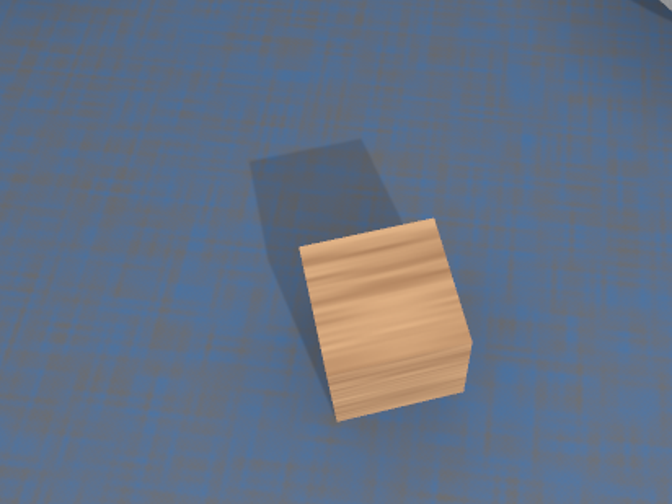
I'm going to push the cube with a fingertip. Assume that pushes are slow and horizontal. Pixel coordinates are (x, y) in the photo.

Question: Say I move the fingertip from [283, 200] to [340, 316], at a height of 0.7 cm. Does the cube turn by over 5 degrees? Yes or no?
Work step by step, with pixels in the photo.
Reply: In the photo, it goes mostly down.
The center of mass is at [384, 322]. Projected to the push's height, it's at [385, 338].
The push's line passes left of the center of mass.
Pushing down, left of the center of mass, turns it counterclockwise.
Answer: Yes
